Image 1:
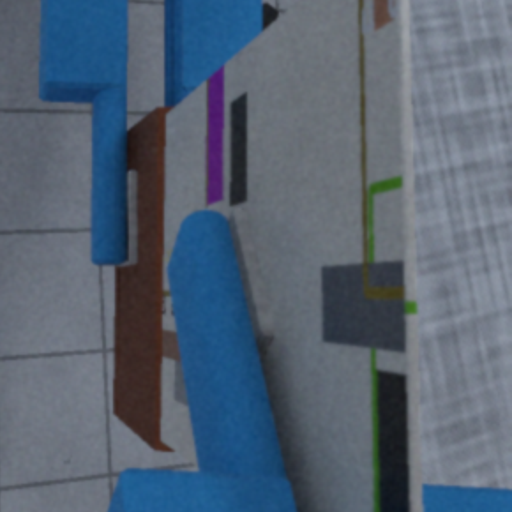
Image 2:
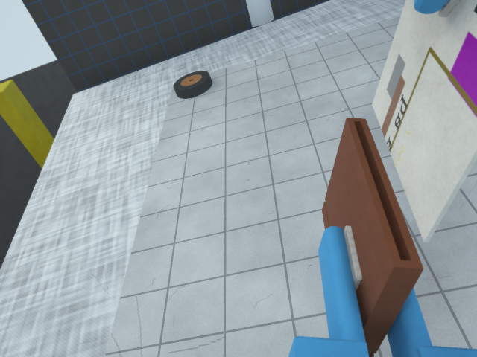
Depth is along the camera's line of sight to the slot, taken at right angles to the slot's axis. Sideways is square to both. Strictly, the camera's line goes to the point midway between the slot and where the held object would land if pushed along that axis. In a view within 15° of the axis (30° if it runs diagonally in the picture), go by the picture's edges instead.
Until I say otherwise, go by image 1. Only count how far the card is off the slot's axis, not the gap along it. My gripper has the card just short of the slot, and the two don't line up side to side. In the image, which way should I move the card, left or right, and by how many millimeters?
Right, 2.7 mm

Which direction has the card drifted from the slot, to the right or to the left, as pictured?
It has drifted to the left.

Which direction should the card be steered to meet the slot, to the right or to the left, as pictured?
It should be steered to the right.
